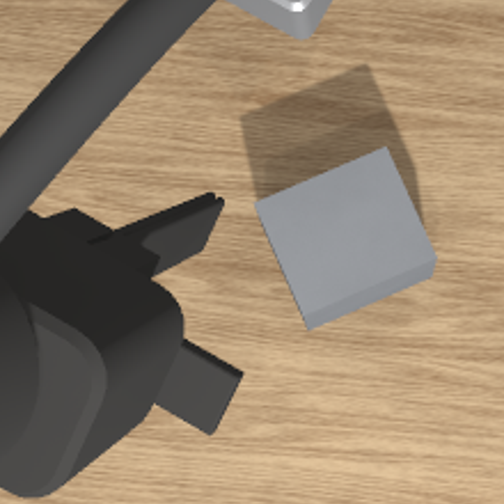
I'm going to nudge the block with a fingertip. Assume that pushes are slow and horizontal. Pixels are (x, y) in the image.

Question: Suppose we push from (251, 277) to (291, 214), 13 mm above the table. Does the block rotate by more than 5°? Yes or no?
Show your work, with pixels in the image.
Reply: In the image, it goes mostly up.
The center of mass is at (346, 241). Projected to the push's height, it's at (346, 246).
The push's line passes left of the center of mass.
Pushing up, left of the center of mass, turns it clockwise.
Answer: Yes
